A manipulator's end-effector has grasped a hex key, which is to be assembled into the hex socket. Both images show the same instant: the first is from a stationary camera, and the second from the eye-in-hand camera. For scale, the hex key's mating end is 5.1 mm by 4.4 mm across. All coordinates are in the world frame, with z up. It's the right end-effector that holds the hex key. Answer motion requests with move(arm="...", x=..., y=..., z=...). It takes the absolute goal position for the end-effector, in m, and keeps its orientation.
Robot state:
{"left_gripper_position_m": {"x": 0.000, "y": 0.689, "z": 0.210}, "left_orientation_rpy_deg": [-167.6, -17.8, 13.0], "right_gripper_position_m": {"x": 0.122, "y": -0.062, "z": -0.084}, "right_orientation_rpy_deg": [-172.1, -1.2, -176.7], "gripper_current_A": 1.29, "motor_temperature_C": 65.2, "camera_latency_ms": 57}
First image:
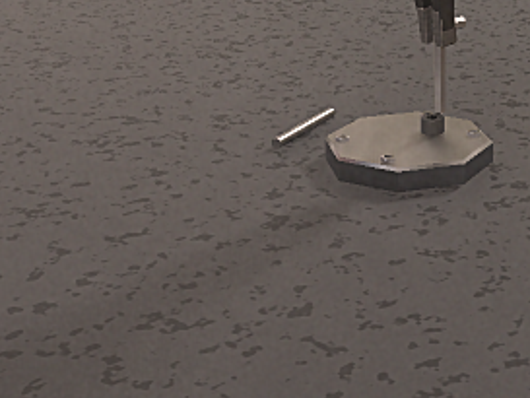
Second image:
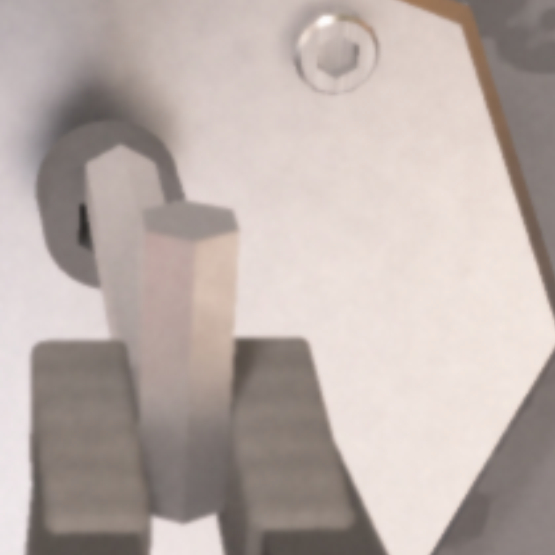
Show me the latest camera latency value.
57 ms
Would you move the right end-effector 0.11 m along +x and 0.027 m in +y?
move(arm="right", x=0.232, y=-0.035, z=-0.084)
